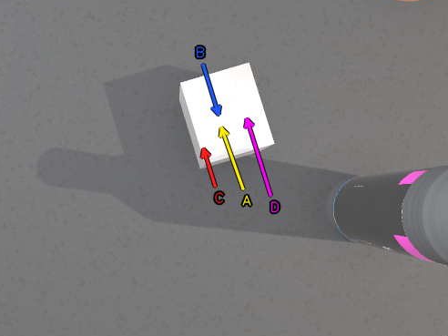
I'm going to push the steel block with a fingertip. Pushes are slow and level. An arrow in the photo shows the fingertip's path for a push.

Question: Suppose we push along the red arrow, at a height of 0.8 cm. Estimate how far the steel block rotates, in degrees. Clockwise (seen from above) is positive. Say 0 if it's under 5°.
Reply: 17
